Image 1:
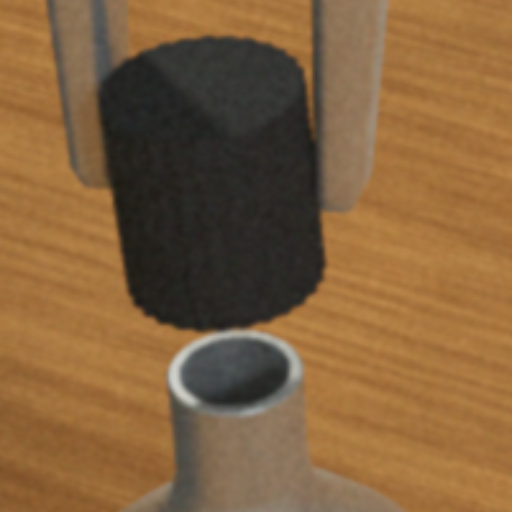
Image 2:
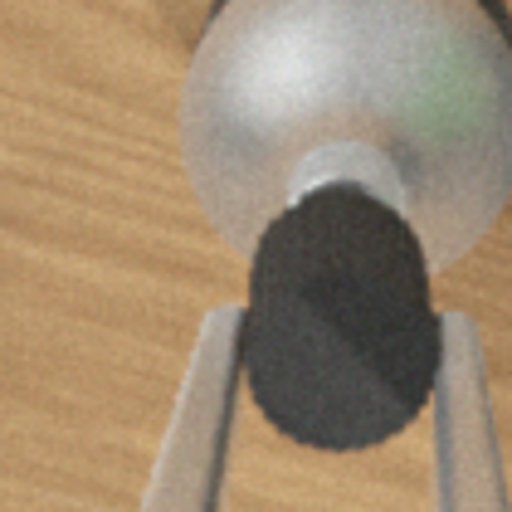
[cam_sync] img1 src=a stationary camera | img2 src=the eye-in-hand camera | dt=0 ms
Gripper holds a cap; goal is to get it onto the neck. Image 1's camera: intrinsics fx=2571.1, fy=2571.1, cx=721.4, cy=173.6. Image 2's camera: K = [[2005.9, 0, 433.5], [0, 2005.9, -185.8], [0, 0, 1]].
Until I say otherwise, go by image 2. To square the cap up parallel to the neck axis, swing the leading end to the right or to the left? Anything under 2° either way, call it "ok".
Right
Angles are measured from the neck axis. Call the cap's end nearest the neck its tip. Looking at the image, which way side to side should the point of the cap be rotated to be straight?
Right
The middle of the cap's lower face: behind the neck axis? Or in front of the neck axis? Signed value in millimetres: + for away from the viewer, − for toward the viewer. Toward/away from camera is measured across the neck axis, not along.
0
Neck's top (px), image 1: (235, 370)
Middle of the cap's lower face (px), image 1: (227, 274)
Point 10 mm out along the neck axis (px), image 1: (227, 278)
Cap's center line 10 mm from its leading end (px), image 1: (213, 174)
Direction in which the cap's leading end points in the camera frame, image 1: [0.01, 0.84, 0.55]
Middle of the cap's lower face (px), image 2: (338, 273)
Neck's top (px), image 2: (342, 232)
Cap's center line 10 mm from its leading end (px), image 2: (340, 320)
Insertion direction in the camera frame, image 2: [-0.01, -0.17, 0.98]
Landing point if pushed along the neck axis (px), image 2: (342, 231)
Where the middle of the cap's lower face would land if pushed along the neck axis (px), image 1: (234, 371)
